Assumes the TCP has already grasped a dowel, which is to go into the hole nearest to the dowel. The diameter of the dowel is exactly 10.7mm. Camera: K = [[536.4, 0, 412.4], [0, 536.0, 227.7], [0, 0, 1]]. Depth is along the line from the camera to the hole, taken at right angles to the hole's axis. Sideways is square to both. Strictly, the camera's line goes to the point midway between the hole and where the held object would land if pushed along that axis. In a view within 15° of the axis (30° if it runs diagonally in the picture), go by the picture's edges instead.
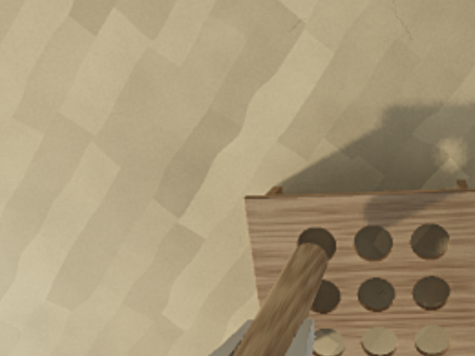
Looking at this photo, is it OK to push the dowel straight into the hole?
Yes. It's lined up and straight, so push it straight in.

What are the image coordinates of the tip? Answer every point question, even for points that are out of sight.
(310, 259)

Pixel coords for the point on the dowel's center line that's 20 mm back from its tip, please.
(295, 289)

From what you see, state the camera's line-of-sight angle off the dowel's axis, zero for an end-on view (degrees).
25

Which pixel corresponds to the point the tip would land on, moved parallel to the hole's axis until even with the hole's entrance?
(316, 245)

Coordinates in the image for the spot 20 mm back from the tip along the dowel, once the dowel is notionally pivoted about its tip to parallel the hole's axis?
(295, 289)

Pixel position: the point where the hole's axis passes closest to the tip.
(310, 259)
